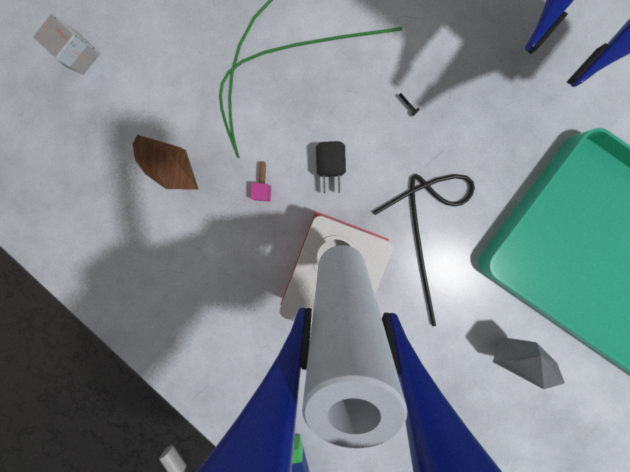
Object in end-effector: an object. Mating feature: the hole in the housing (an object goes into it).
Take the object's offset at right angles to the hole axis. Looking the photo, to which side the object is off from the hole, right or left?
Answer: Right

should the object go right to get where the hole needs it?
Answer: no

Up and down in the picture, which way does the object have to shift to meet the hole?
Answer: Down

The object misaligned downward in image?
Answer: No

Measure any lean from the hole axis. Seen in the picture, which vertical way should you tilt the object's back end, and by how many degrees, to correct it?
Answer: Up, 16°

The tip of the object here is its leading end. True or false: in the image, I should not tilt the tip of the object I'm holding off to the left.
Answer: False
